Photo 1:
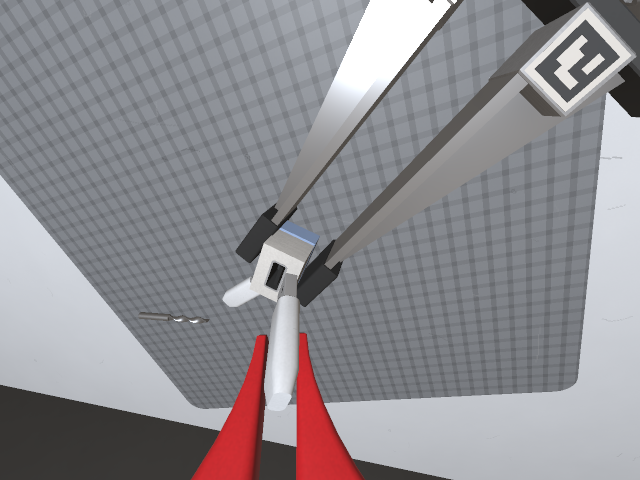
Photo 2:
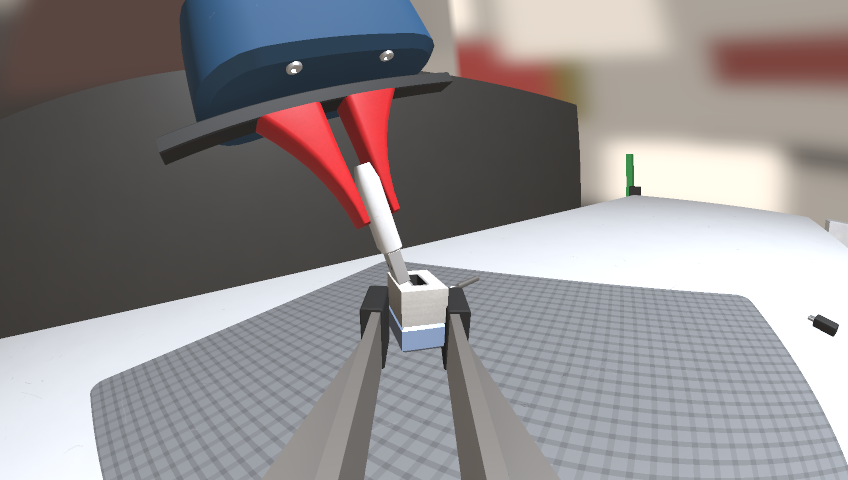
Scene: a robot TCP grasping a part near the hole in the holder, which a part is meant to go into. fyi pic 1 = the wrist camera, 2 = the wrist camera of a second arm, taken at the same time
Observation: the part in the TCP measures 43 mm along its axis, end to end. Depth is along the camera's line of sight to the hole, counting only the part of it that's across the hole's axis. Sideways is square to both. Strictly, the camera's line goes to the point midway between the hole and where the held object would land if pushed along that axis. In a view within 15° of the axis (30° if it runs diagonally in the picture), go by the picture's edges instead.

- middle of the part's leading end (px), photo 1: (287, 284)
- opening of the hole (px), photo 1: (275, 276)
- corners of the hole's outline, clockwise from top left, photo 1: (273, 261), (285, 267), (276, 290), (265, 285)
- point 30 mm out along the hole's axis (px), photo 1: (234, 333)
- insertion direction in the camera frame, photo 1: [0.24, -0.44, 0.86]
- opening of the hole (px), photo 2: (415, 279)
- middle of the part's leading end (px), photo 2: (400, 278)
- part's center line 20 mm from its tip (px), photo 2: (382, 227)
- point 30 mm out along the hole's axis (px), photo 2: (416, 197)
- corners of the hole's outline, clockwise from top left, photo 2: (404, 275), (417, 274), (427, 284), (413, 285)
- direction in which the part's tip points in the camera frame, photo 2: [0.30, 0.92, 0.26]
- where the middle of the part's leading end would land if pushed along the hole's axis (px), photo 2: (400, 280)
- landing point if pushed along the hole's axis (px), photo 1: (288, 283)

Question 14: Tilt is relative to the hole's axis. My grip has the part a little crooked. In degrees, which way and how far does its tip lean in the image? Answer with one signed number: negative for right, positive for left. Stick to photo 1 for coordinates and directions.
19°

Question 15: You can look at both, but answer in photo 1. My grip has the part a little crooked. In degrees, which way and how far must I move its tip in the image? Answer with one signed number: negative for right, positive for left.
-19°

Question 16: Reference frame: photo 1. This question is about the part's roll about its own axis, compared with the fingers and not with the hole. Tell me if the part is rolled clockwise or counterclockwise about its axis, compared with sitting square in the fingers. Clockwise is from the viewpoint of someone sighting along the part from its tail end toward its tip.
clockwise

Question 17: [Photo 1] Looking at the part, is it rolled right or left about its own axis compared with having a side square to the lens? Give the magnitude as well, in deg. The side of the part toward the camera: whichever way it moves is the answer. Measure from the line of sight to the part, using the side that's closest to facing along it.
13 degrees right

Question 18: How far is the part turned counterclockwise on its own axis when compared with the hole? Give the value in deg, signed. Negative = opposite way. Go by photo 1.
+1

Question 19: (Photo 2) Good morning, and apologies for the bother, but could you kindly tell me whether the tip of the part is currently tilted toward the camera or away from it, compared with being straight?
Away
